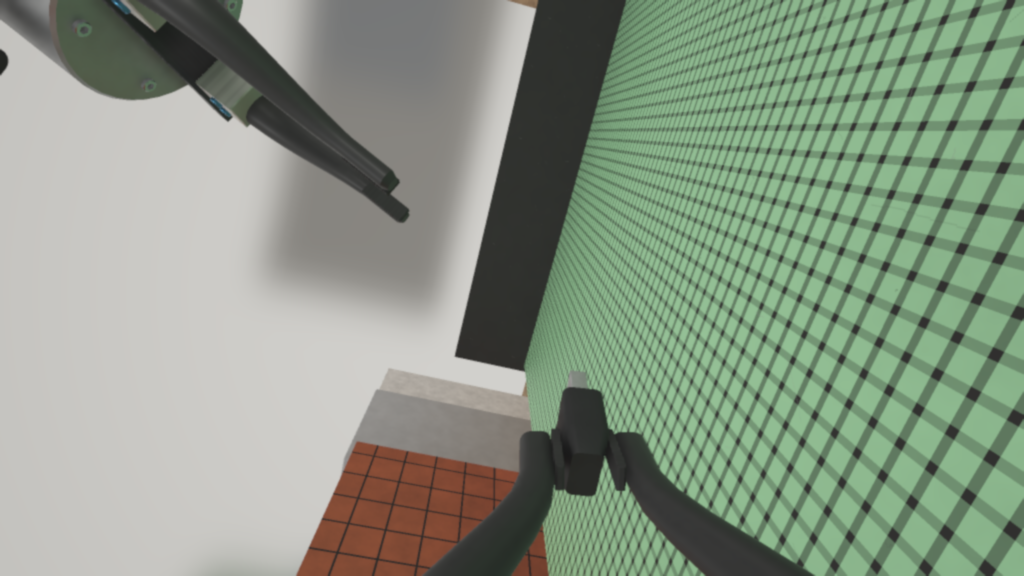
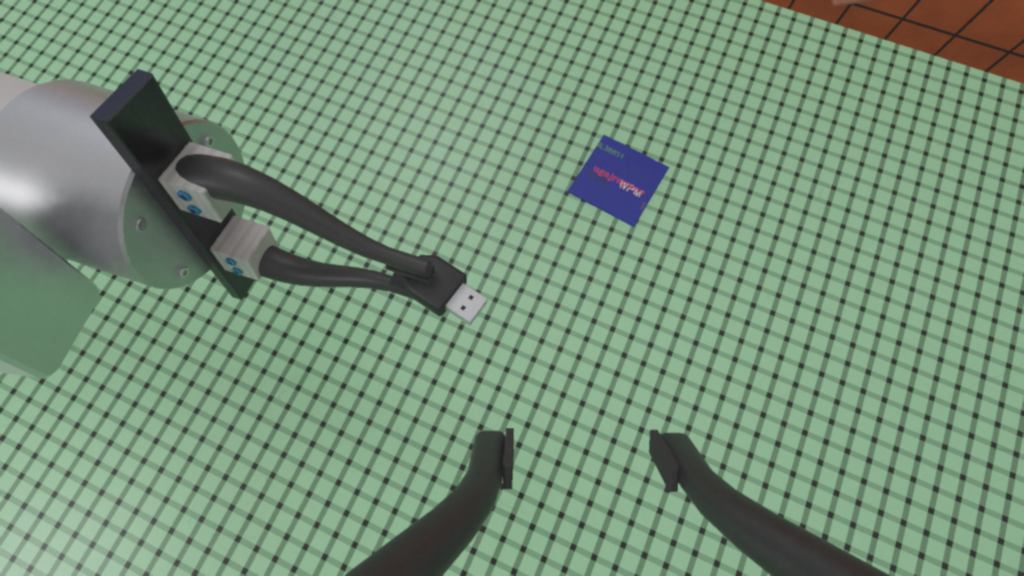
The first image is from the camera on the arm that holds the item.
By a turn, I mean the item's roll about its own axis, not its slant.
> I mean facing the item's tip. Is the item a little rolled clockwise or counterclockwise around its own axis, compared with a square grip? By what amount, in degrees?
counterclockwise, 5.7 degrees
